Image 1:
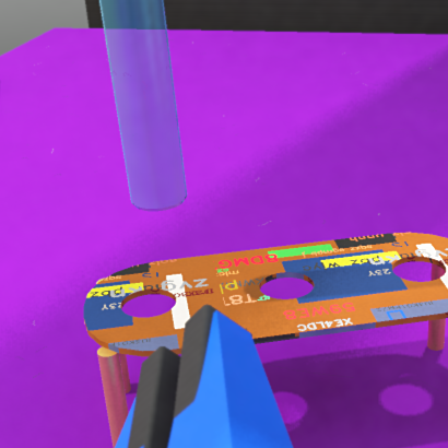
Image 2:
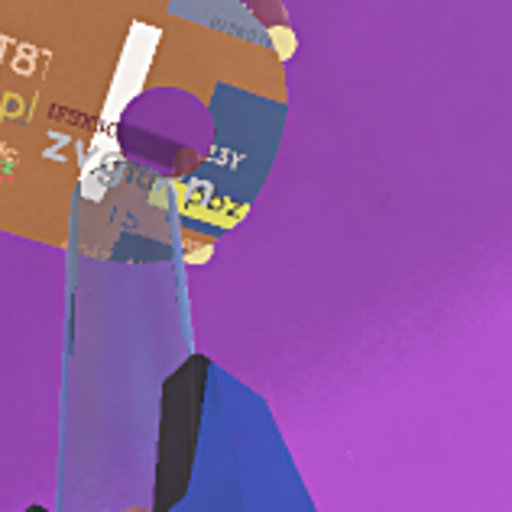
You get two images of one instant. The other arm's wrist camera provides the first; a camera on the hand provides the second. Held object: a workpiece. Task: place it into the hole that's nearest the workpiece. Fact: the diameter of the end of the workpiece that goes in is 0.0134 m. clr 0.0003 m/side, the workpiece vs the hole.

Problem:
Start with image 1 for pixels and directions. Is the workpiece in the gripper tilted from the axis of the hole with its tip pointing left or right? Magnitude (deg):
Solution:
1 deg right

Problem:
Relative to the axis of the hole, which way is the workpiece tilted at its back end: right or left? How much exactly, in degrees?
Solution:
1 deg left

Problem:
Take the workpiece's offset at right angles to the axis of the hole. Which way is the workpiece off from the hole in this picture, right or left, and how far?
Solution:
Right, 5.6 mm

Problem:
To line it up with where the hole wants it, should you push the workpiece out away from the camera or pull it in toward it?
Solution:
Pull in

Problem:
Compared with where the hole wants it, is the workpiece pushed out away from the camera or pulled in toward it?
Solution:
Pushed out
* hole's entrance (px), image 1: [148, 302]
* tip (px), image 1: [159, 200]
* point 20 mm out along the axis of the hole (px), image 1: [139, 231]
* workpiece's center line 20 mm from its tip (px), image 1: [148, 120]
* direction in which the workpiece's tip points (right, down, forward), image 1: [0.07, 0.87, 0.48]
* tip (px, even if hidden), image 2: [123, 207]
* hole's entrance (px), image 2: [165, 133]
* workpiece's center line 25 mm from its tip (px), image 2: [127, 305]
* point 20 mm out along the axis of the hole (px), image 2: [169, 189]
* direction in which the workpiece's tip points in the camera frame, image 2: [-0.09, -0.52, 0.85]
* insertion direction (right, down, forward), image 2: [-0.07, -0.51, 0.86]
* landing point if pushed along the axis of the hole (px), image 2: [124, 130]
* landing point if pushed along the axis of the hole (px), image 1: [170, 297]
